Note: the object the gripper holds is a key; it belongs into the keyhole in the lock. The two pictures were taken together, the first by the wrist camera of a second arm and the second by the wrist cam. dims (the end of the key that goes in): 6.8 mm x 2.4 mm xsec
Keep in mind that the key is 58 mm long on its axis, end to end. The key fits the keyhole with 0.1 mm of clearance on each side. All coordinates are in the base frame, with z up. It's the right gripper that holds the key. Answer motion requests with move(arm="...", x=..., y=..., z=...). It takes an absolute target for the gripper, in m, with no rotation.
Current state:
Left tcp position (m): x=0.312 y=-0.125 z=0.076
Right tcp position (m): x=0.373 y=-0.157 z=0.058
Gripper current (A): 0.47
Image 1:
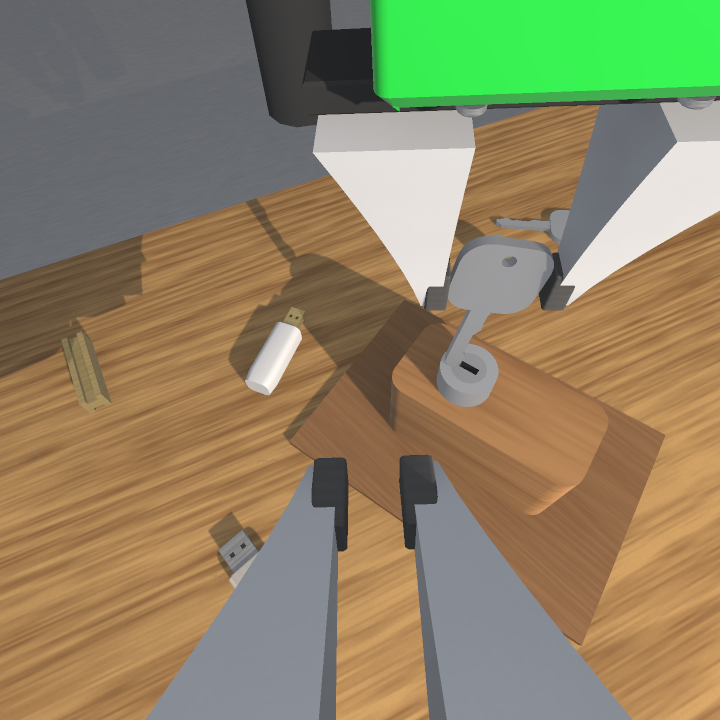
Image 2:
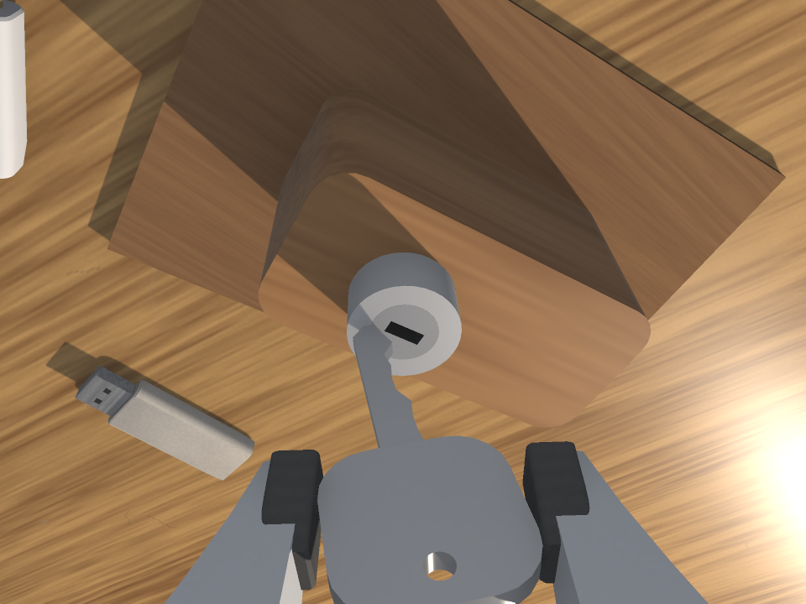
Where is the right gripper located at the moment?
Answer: x=0.373 y=-0.157 z=0.058
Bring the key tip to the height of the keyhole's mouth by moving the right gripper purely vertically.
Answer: move(arm="right", x=0.373, y=-0.157, z=0.058)
